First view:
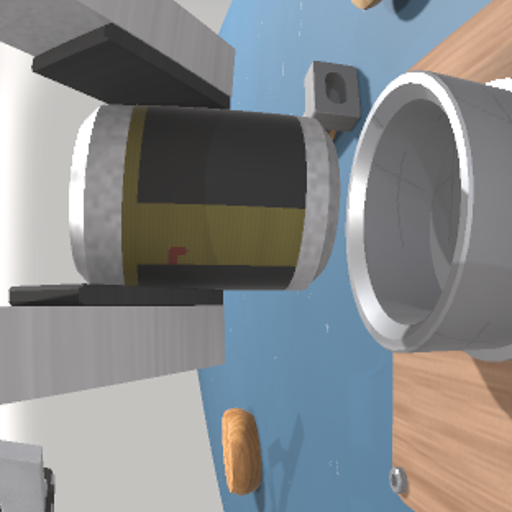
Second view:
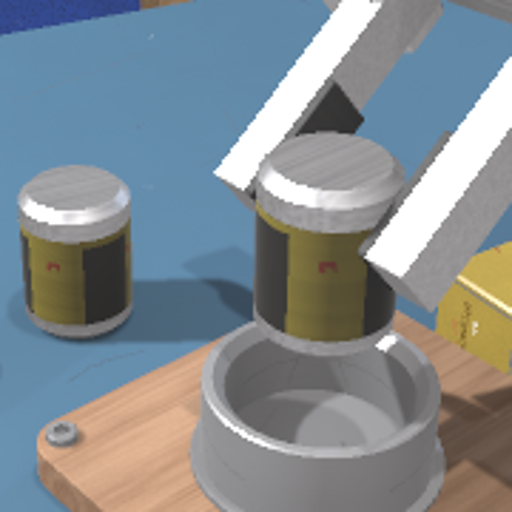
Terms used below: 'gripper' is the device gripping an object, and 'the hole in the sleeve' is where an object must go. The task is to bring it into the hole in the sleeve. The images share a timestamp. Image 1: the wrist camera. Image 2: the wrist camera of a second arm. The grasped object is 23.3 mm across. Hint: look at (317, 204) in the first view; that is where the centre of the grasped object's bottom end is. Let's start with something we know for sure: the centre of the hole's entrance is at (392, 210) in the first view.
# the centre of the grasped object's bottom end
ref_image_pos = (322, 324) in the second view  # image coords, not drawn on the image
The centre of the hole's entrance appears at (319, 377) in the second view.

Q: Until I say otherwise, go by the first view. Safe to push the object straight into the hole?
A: Yes. It's lined up and straight, so guide it straight in.

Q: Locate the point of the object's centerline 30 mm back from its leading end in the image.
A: (91, 197)

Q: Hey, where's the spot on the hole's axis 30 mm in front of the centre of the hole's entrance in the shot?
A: (176, 198)

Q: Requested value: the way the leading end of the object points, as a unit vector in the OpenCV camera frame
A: [0.93, 0.00, 0.37]

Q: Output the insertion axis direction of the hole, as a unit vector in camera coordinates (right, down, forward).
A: [0.93, 0.00, 0.37]

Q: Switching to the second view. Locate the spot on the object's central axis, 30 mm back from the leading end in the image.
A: (331, 166)

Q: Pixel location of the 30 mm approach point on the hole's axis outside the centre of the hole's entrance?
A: (327, 227)

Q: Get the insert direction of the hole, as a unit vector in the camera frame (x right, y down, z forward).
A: [0.03, 0.88, 0.48]

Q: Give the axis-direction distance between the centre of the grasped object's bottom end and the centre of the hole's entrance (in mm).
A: 11 mm

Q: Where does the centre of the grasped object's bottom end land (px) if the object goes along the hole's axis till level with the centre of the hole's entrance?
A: (319, 377)

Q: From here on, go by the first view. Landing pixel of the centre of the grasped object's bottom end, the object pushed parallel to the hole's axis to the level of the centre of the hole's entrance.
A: (392, 210)

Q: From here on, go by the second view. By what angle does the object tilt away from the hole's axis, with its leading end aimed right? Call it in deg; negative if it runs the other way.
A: 0
